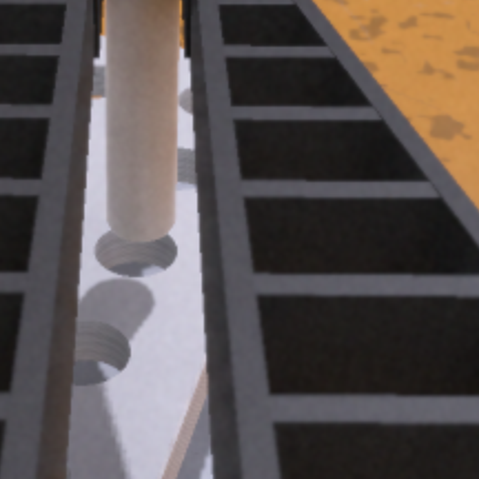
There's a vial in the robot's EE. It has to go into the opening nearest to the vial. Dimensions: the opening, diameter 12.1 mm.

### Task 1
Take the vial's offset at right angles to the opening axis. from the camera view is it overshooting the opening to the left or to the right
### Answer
to the right
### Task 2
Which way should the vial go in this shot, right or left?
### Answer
It should go left.
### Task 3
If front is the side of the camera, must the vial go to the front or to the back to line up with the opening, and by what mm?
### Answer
To the back, 5.4 mm.
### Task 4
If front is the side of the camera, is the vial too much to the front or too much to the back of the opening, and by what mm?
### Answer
Too much to the front, 5.4 mm.
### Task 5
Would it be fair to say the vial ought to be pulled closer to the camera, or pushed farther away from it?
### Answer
pushed
